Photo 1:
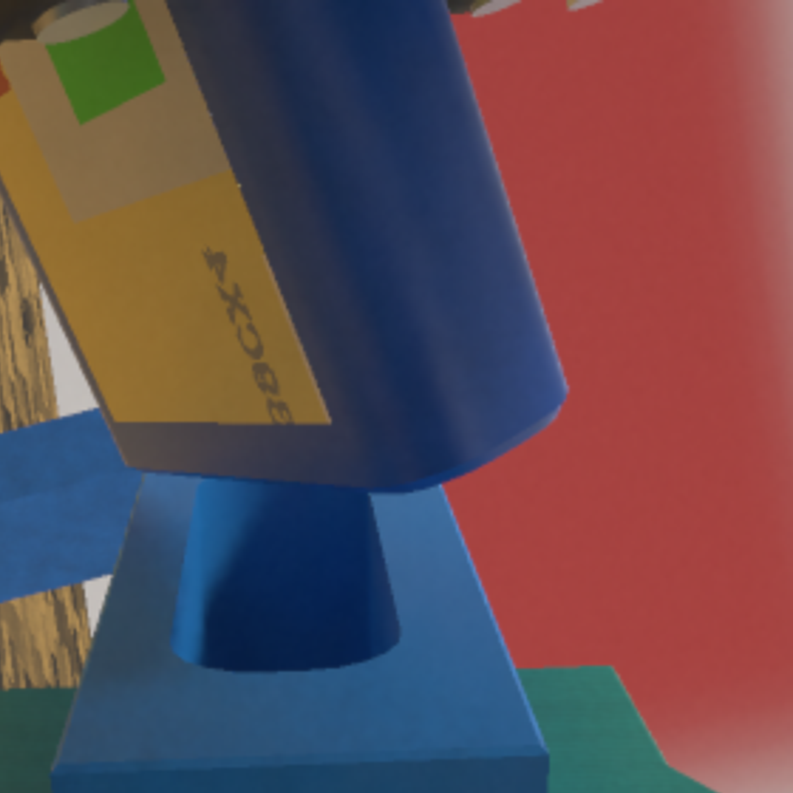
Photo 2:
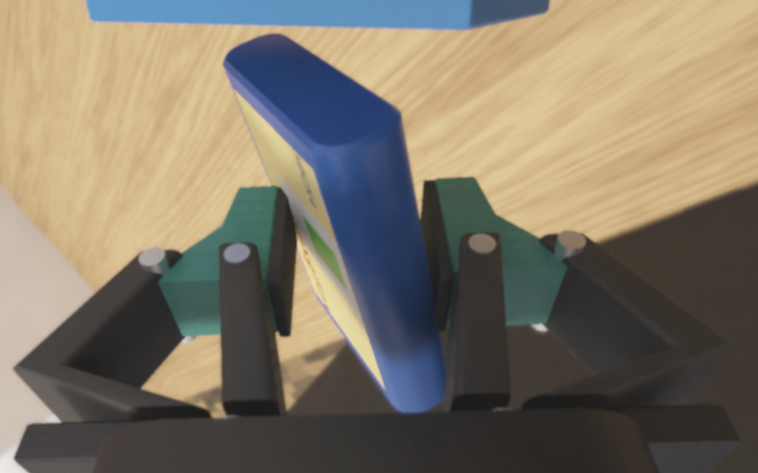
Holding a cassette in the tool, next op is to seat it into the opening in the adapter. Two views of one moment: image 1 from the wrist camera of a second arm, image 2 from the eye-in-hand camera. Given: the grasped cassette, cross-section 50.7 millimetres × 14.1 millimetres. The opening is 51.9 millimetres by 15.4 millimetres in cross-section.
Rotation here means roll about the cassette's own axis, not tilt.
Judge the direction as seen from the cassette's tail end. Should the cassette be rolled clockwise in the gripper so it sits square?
no
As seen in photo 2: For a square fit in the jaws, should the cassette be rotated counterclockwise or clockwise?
clockwise
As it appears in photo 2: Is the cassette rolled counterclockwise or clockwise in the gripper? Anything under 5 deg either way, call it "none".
counterclockwise
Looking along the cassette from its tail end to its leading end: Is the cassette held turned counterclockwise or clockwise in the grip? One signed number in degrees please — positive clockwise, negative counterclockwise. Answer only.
27
